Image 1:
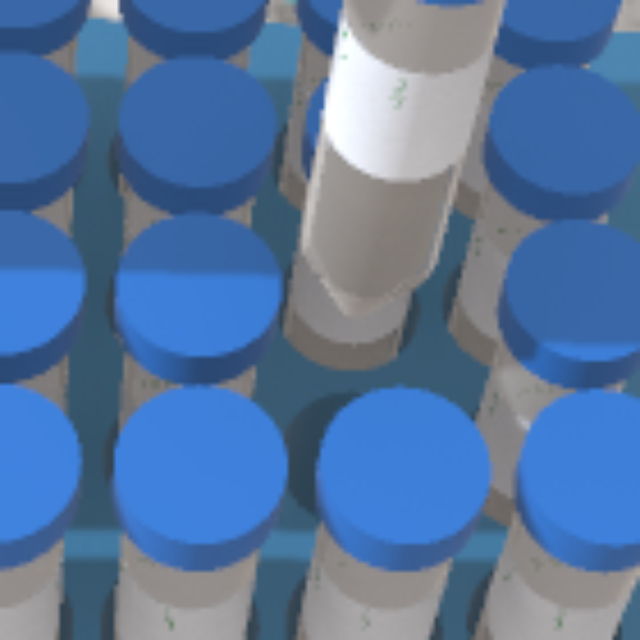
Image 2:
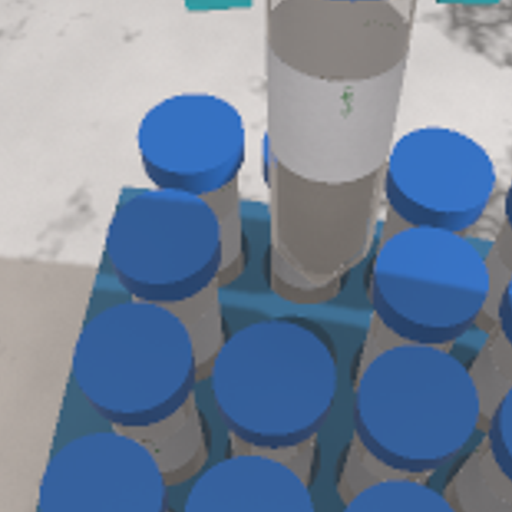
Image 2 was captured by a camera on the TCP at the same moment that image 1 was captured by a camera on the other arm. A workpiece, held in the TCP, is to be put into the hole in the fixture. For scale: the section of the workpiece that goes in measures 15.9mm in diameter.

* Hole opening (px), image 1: [355, 459]
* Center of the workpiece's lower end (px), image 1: [355, 303]
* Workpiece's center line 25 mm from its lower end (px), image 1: [382, 186]
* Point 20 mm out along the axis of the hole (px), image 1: [372, 383]
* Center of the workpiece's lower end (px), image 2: [318, 274]
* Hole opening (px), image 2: [290, 356]
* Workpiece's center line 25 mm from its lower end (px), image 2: [325, 190]
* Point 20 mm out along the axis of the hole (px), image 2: [293, 314]
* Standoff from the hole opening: 0.0379 m
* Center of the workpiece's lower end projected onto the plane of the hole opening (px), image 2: [308, 362]
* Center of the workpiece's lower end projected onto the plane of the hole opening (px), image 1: [324, 454]
